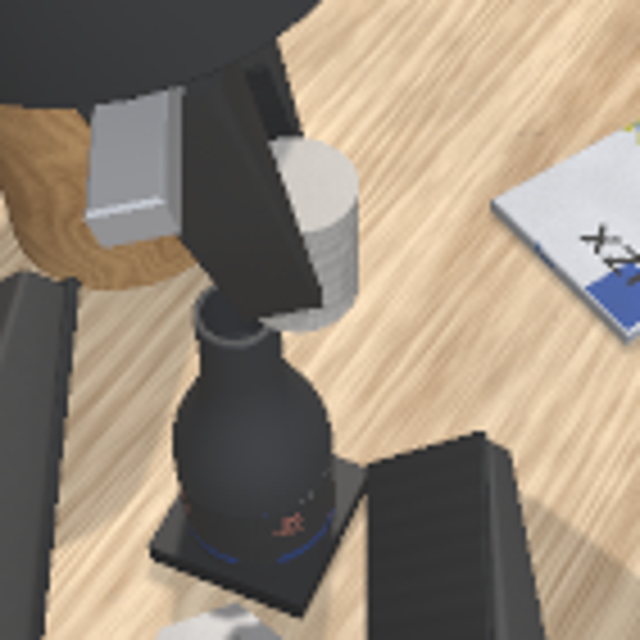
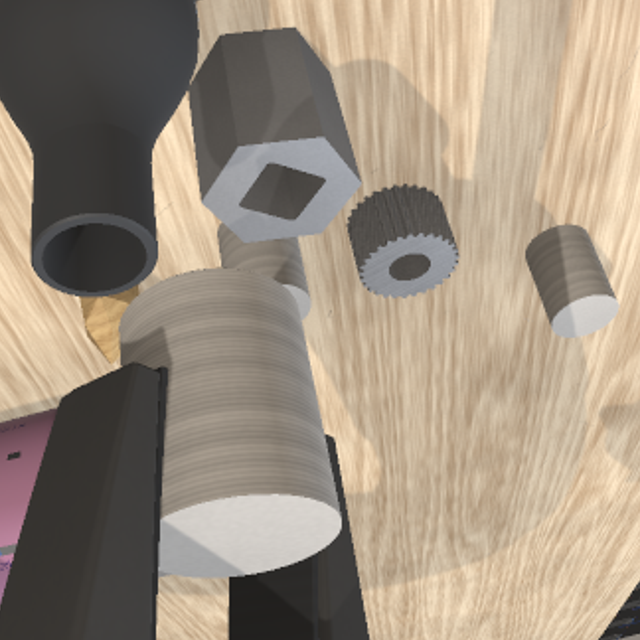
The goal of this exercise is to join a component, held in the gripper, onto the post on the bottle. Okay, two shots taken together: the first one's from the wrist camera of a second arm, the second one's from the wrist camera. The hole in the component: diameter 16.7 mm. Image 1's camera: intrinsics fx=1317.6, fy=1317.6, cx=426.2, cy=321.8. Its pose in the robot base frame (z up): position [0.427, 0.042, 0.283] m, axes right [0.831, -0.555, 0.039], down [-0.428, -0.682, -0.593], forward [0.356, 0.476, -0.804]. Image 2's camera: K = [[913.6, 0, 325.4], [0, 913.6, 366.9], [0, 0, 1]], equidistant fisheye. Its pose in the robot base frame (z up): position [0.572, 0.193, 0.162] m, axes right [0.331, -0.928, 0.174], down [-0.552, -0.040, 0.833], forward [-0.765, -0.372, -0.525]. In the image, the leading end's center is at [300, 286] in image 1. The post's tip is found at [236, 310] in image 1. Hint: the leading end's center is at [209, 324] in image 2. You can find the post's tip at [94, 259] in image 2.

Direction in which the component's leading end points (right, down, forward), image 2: [-0.18, -0.83, 0.53]
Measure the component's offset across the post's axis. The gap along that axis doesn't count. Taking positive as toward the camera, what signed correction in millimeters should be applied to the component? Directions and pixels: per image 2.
-4.6 mm
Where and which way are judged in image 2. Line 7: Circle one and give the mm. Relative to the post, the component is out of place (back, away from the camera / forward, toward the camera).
Forward, toward the camera, 4.6 mm
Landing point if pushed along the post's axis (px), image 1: [303, 336]
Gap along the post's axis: 14.9 mm
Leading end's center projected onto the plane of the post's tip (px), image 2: [197, 226]
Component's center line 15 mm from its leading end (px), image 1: [296, 230]
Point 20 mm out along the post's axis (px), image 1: [227, 241]
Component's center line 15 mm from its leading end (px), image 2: [225, 441]
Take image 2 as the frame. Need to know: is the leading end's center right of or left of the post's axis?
Right
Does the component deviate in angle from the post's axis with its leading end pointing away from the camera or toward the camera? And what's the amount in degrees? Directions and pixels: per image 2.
0°
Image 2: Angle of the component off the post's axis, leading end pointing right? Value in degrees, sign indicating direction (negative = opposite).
0
